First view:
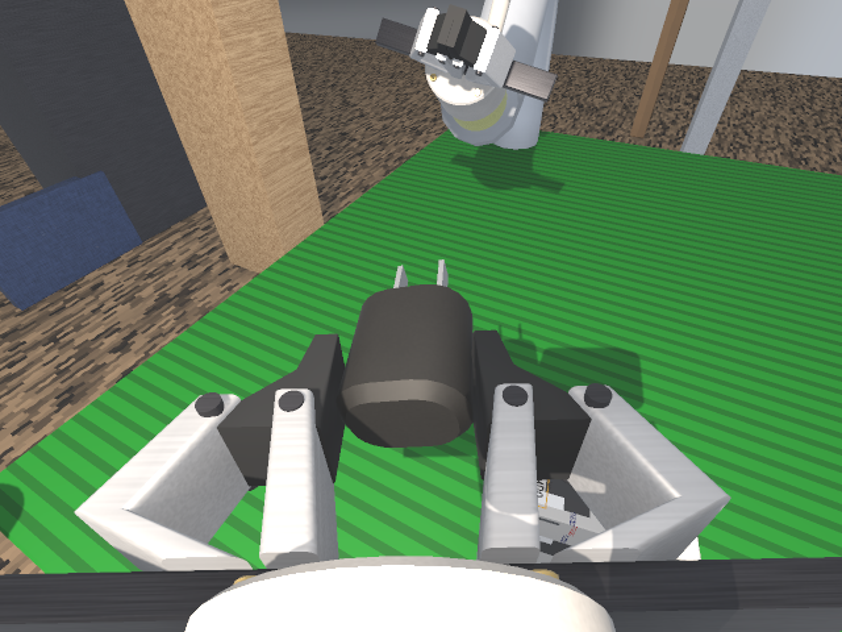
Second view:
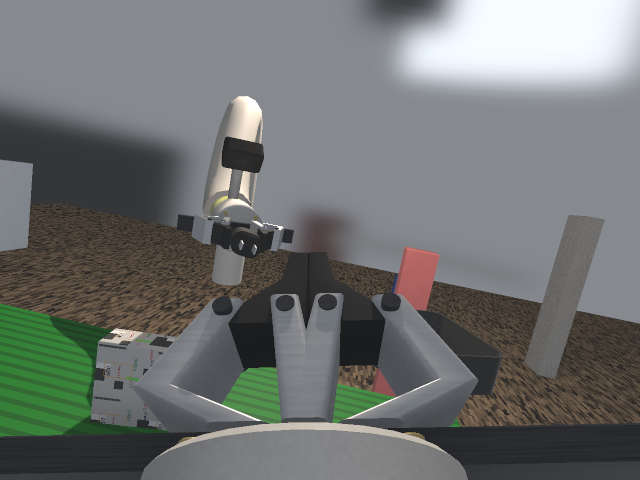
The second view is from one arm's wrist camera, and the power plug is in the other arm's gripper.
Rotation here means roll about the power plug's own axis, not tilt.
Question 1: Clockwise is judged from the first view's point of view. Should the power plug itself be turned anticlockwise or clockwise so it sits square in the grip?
Clockwise
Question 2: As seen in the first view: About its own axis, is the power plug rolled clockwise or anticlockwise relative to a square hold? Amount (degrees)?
Anticlockwise, 12.6°
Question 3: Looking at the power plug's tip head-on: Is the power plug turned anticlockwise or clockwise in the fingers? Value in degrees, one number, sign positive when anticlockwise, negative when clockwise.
-12.6
